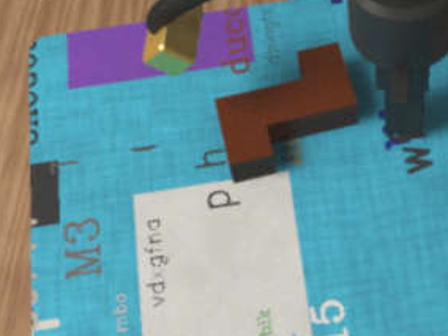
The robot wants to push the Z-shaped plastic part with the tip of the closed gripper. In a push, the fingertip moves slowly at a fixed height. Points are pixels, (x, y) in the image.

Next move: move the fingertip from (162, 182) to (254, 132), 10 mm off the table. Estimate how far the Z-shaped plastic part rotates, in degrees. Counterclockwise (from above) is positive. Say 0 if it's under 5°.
0

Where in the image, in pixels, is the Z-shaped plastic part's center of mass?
(286, 111)

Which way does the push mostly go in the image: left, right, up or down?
right
